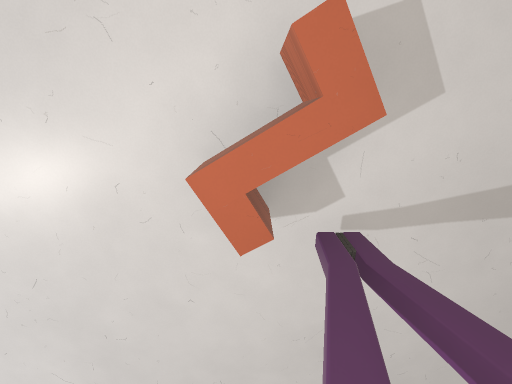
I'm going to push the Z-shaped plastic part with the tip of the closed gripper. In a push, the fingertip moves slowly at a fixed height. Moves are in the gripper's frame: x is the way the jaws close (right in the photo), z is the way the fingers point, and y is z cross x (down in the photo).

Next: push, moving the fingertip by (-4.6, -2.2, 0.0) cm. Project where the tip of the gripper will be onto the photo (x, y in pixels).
(249, 201)

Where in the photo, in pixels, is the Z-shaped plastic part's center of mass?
(276, 143)

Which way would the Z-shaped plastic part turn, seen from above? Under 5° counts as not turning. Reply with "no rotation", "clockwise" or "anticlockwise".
clockwise
